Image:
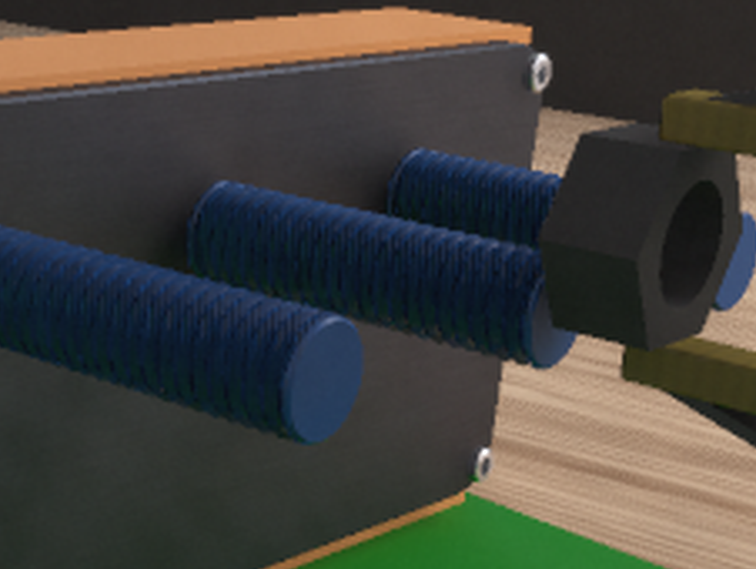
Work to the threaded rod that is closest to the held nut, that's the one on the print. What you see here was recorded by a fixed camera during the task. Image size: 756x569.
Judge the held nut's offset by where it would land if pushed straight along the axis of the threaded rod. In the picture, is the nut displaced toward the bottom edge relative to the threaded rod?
No

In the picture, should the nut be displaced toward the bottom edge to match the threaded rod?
Yes

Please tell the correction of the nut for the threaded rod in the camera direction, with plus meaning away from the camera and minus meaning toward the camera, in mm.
+2.9 mm

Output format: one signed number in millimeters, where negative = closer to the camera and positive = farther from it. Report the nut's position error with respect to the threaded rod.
-2.9

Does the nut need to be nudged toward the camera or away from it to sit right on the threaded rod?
Away from it
